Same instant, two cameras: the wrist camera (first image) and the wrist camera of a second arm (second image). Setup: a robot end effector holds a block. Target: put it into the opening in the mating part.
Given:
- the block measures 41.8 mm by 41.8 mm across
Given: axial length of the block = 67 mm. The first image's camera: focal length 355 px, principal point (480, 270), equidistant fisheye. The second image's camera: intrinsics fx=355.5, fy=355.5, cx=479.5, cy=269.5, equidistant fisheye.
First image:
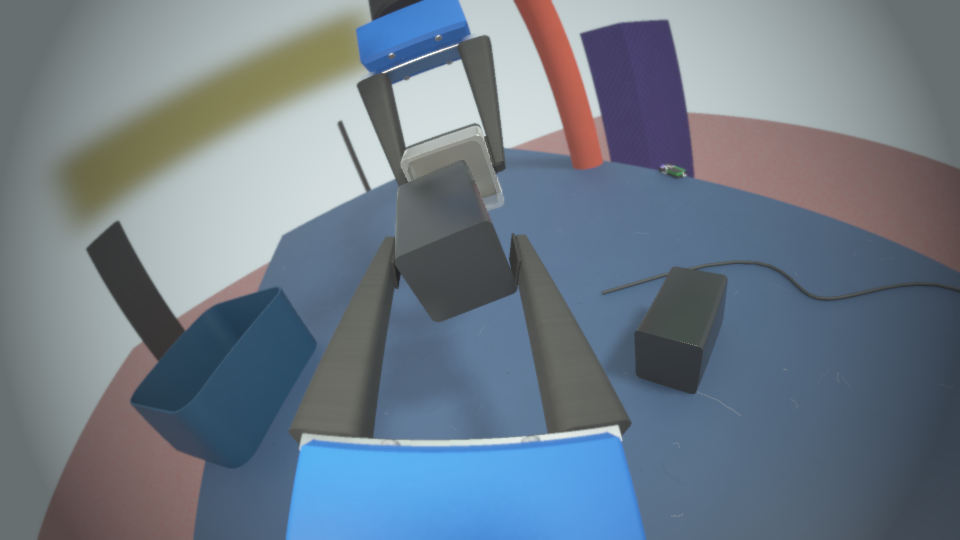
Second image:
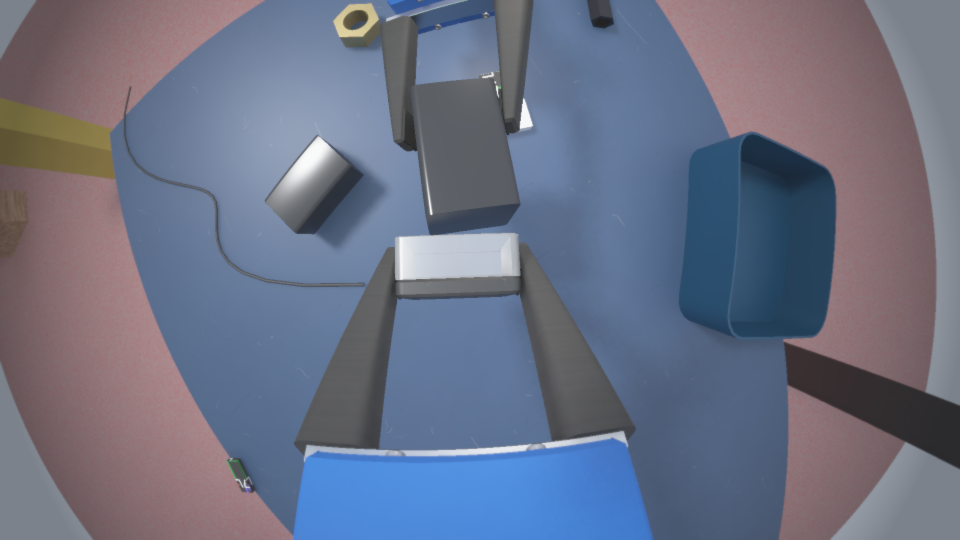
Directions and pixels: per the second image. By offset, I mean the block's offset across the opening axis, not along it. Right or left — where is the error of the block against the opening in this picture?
Right
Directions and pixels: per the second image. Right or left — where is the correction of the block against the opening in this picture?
Left
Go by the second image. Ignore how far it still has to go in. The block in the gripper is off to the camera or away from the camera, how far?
Away from the camera, 4.1 mm.
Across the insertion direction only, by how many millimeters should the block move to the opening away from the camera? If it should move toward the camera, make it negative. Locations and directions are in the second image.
-4.1 mm
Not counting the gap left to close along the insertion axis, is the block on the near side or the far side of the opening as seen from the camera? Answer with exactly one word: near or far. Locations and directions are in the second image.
far
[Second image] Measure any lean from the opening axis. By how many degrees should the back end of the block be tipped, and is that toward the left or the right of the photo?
7°, toward the right.
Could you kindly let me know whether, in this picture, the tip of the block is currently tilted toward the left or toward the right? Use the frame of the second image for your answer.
The tip is tilted toward the right.
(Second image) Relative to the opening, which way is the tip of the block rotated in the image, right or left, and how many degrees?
Right, 7 degrees
